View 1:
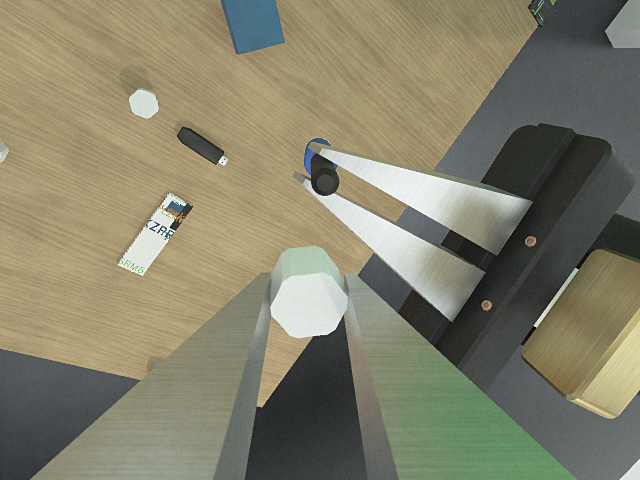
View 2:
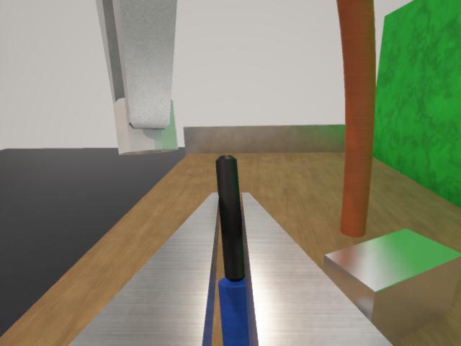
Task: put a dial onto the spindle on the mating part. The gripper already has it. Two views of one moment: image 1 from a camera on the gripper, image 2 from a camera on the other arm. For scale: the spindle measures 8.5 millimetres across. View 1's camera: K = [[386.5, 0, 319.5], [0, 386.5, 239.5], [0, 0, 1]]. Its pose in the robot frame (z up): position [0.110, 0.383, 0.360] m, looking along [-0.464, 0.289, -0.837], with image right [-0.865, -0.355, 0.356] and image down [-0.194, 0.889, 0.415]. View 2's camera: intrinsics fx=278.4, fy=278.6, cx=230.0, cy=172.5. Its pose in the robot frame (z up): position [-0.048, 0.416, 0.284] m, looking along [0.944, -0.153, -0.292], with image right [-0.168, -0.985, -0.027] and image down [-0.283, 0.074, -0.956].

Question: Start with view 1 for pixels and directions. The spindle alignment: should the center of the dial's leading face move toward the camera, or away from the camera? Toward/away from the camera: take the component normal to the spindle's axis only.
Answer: Toward
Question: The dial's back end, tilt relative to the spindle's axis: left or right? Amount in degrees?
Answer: 5 degrees right
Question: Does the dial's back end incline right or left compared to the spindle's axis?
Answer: Right
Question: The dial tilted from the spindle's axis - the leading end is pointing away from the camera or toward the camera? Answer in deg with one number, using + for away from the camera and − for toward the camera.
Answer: -4
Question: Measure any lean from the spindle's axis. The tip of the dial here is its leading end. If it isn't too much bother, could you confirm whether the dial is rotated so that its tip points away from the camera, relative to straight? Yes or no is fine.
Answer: No
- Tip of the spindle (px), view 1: (325, 183)
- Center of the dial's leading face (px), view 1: (304, 275)
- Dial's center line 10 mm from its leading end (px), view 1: (307, 291)
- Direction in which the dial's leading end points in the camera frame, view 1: [-0.12, -0.38, 0.92]
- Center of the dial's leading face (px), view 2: (149, 152)
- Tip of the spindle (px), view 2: (225, 156)
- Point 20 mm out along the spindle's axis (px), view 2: (221, 106)
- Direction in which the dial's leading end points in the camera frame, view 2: [0.10, 0.99, 0.05]
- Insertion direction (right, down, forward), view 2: [0.08, 0.99, -0.06]
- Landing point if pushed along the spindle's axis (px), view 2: (149, 159)
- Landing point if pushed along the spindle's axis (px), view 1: (304, 271)
